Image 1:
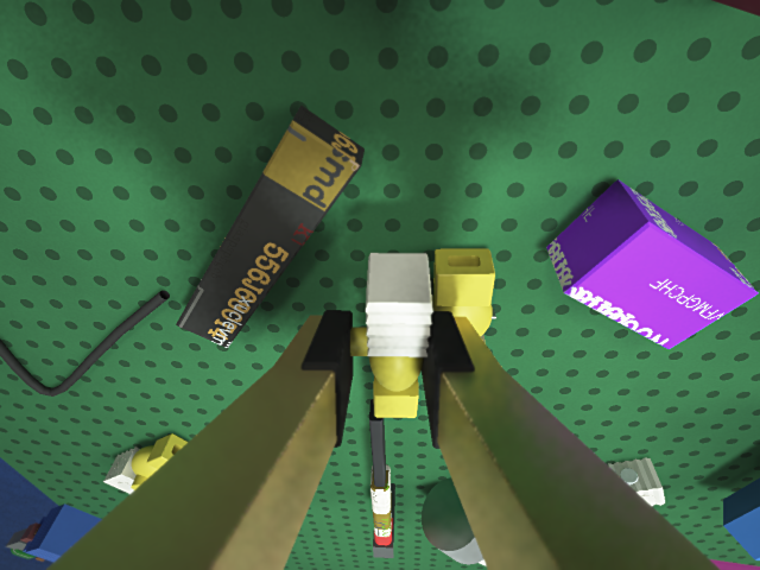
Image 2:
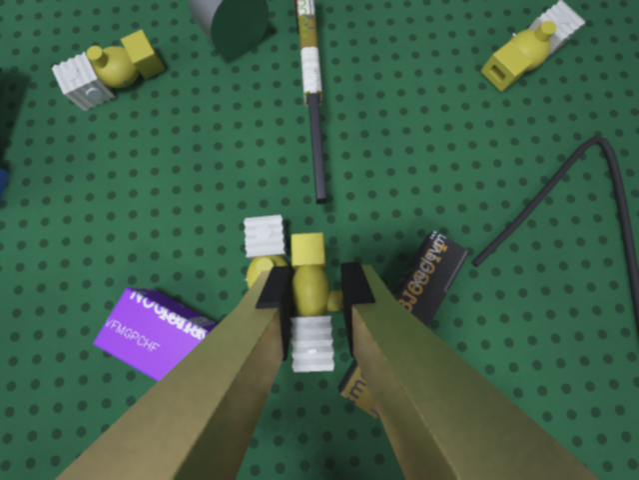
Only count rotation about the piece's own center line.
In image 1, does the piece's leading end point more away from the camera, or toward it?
Away
